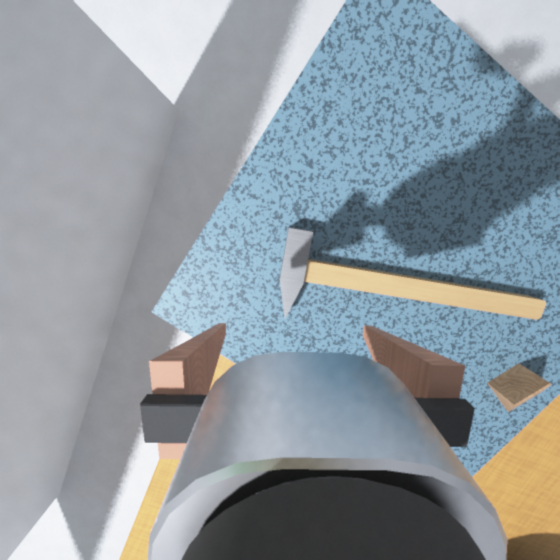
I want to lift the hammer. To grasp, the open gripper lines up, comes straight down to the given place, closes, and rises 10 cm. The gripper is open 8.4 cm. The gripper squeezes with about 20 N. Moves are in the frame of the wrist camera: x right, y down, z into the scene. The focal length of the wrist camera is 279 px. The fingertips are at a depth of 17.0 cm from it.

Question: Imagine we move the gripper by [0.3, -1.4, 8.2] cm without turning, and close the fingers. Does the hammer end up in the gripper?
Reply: Yes
